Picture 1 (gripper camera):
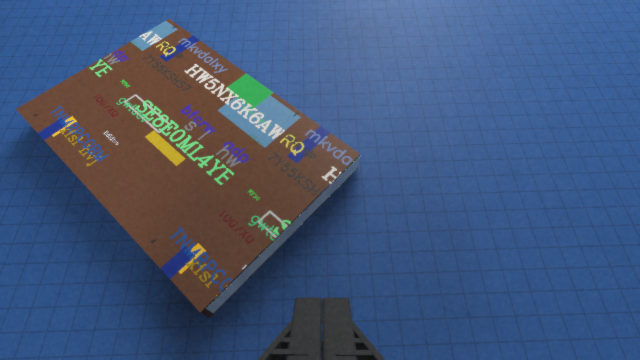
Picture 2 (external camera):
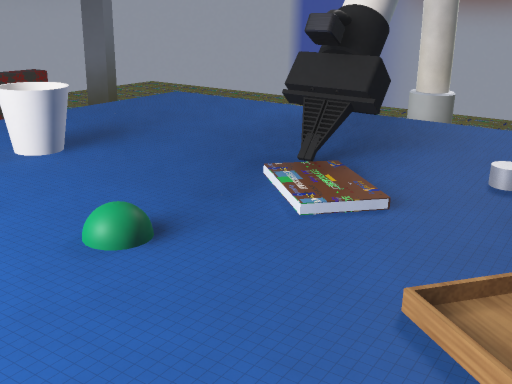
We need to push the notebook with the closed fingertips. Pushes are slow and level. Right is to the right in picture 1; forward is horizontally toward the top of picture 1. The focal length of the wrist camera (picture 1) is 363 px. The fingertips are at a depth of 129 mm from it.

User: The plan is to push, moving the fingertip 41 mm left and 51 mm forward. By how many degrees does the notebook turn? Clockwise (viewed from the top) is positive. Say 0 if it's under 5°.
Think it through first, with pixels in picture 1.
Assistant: The push goes from [322, 306] to [225, 182].
In picture 1, it goes mostly up.
The center of mass is at [185, 138].
The push's line passes through the center of mass.
Pushing up, through the center of mass, slides it with almost no turn.
Answer: 0
